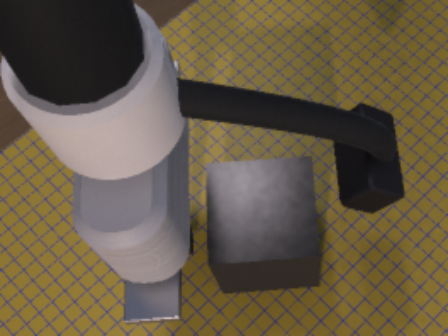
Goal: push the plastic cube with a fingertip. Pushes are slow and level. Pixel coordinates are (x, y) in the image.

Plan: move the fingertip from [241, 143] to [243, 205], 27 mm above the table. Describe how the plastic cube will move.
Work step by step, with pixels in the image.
In the image, it goes mostly down.
The center of mass is at [265, 227].
The push's line passes left of the center of mass.
Pushing down, left of the center of mass, turns it counterclockwise.
Answer: It slides, and turns counterclockwise by about 15° (seen from above).
